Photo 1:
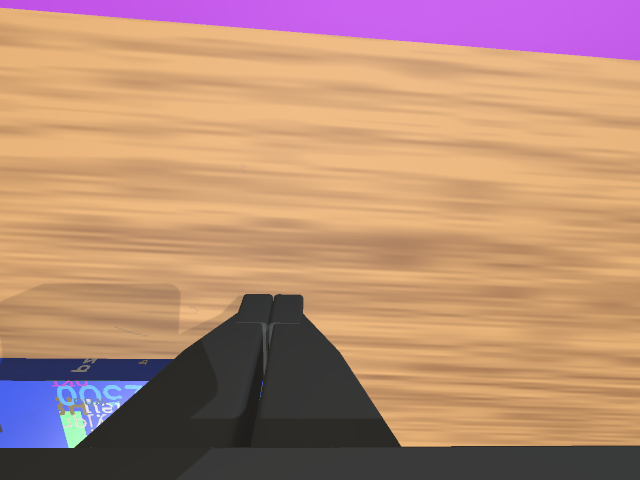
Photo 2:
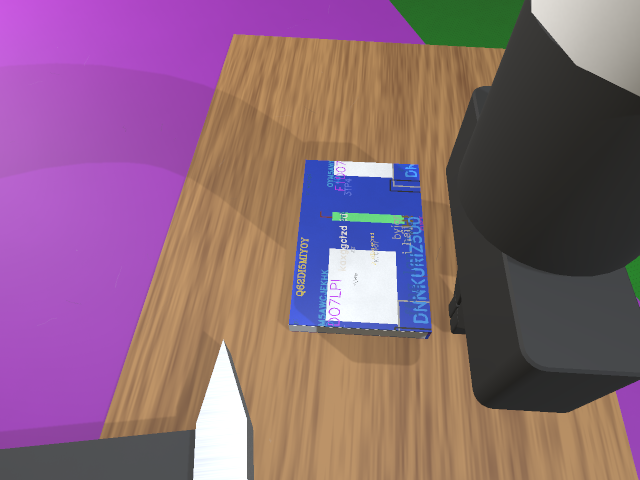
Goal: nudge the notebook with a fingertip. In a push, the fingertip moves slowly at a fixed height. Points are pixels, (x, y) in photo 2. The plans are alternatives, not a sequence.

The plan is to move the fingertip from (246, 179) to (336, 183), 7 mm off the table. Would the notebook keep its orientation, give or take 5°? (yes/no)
no

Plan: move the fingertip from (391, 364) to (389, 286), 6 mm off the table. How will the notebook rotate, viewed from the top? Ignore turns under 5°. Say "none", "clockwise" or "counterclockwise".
counterclockwise

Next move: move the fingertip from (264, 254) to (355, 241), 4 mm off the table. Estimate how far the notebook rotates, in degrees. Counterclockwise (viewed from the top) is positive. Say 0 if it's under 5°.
0

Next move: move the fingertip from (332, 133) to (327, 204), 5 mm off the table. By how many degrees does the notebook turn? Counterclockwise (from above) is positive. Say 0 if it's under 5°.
9

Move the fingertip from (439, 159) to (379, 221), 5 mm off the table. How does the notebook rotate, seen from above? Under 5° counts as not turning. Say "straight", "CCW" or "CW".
CCW

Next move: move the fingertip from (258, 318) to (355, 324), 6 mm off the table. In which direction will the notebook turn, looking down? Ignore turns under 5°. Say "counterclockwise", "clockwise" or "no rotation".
counterclockwise

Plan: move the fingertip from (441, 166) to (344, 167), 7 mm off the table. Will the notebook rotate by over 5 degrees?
Yes
